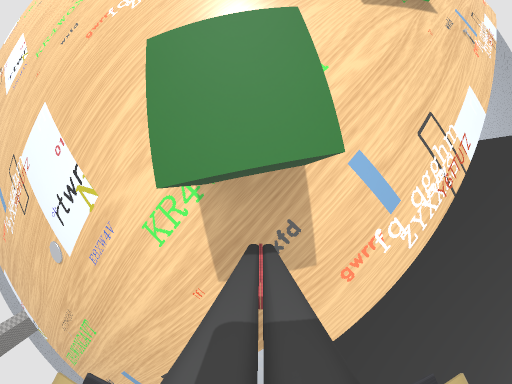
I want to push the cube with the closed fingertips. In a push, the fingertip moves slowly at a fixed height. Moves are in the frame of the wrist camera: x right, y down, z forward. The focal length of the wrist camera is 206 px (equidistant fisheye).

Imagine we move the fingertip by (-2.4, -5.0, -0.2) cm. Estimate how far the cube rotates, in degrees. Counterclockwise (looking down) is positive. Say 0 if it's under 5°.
-18

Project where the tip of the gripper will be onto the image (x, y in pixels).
(215, 157)

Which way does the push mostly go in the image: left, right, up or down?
up
